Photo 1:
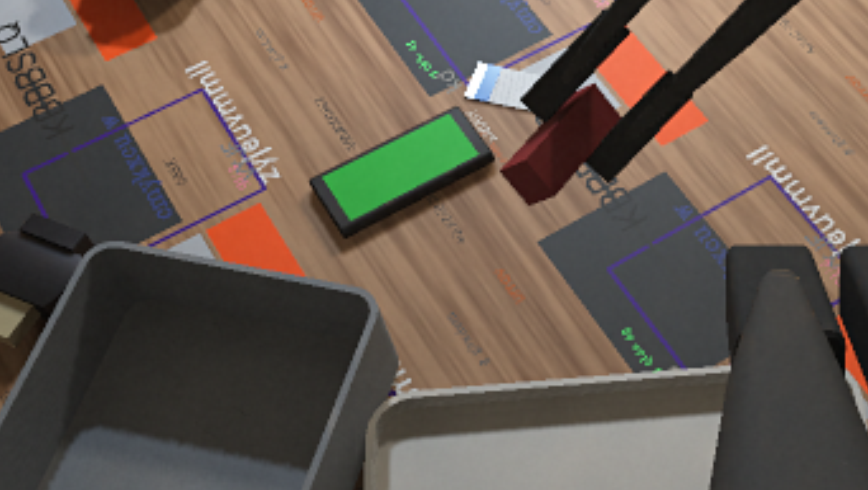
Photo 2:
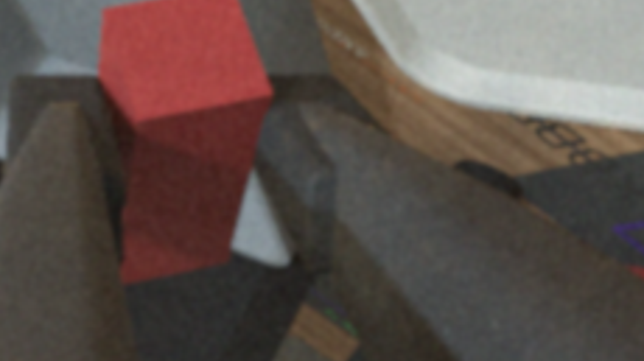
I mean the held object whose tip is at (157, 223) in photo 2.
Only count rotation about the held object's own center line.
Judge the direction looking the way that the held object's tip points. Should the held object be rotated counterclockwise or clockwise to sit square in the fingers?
clockwise
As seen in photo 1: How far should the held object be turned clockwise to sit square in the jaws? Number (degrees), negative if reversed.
-13
